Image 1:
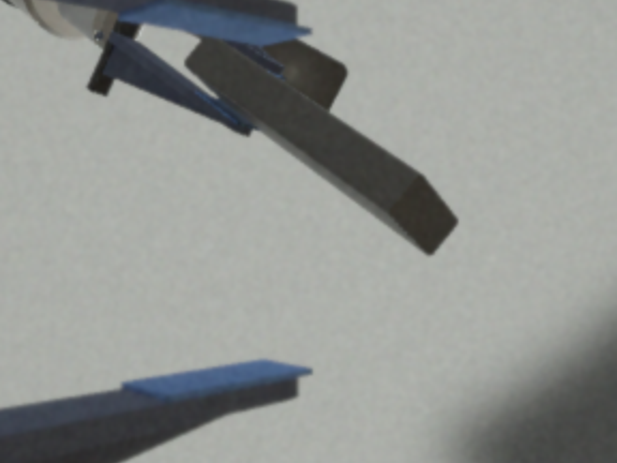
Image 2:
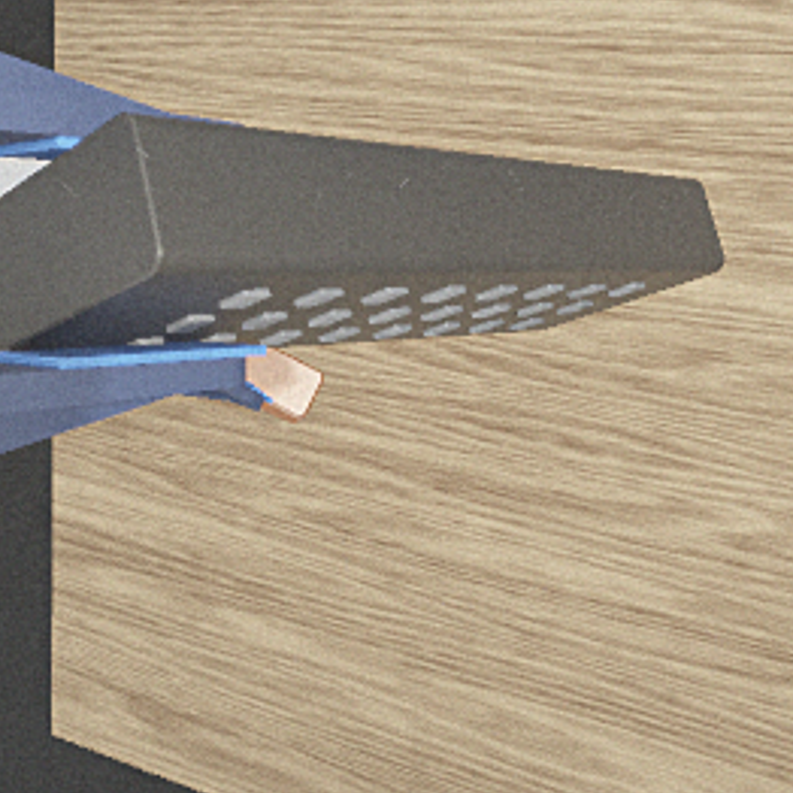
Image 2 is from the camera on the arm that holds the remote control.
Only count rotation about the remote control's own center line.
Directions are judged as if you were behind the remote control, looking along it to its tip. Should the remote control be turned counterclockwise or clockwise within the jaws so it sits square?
Clockwise

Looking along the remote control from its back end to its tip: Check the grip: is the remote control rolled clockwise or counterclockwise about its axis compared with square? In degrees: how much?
17.8° counterclockwise

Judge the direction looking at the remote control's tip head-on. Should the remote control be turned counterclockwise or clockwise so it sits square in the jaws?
Counterclockwise

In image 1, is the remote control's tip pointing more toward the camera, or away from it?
Toward
